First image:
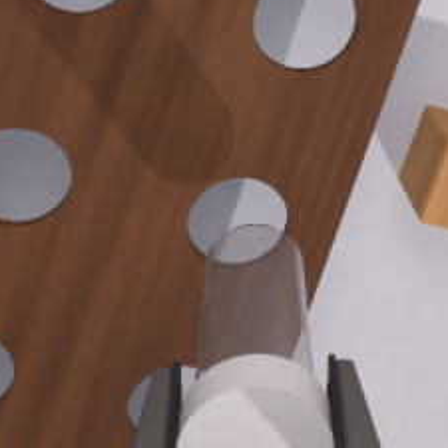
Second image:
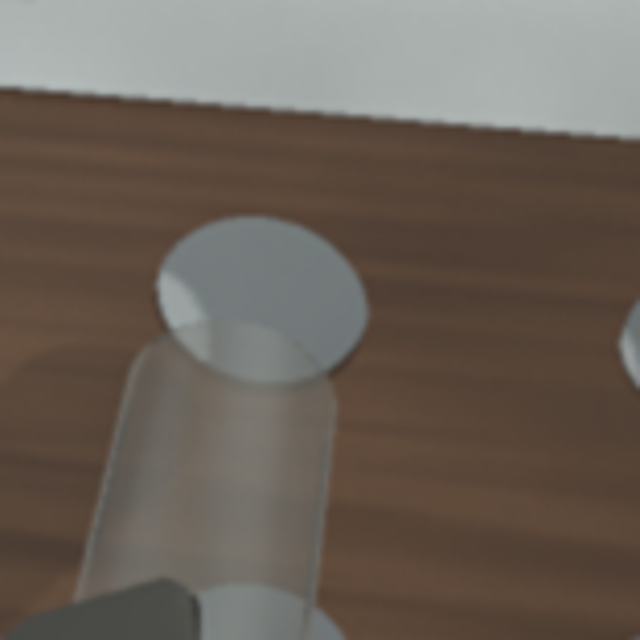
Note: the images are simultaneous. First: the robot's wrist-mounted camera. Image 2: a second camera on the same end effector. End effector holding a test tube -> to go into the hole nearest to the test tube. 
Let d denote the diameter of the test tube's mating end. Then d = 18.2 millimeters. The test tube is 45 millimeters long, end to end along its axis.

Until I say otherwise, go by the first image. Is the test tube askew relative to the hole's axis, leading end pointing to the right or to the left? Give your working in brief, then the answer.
Leading end at [253, 264]
30 mm back along its center line: [254, 376]
If it were straight, that would be at [273, 375]
The difference has a component of 18.5 px to the left
At about 6.54 px/mm, that's 18.5 / 6.54 = 2.8 mm
Its tail end leans asin(2.8 / 30) = 5° that way, so its leading end points to the right
Answer: right
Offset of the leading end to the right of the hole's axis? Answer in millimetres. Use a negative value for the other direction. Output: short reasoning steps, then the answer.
Leading end at [253, 264], hole at [238, 223]
Gap along the axis ≈ 14.4 mm
Pushed straight in, it lands at [246, 223]
Its miss has a component of 8.3 px to the right
Scale that way ≈ 5.03 px/mm
Offset = 8.3 / 5.03 = 1.7 mm
Answer: +1.7
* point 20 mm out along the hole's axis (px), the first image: [247, 282]
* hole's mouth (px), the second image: [260, 308]
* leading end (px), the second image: [232, 392]
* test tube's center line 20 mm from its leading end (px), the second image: [200, 577]
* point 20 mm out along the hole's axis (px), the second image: [226, 451]
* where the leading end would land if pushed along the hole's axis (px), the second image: [256, 293]
